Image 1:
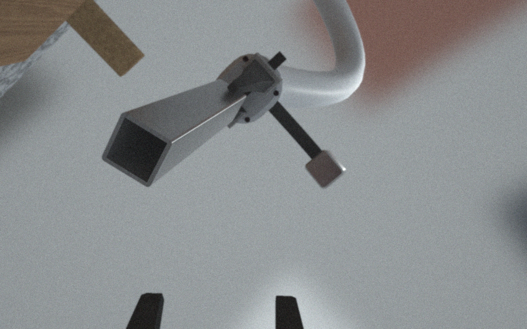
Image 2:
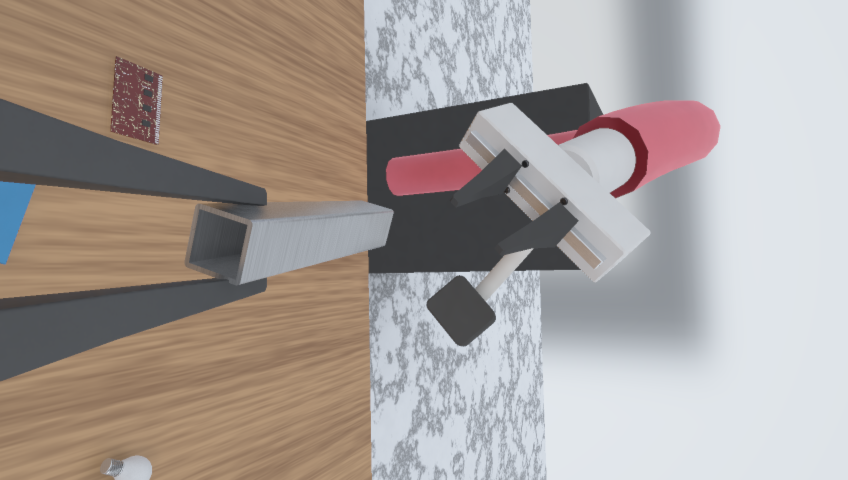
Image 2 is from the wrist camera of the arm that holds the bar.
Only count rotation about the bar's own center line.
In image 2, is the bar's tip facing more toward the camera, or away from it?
Away
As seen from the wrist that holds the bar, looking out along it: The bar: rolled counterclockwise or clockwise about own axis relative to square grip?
Clockwise
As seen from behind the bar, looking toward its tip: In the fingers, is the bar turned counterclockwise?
No
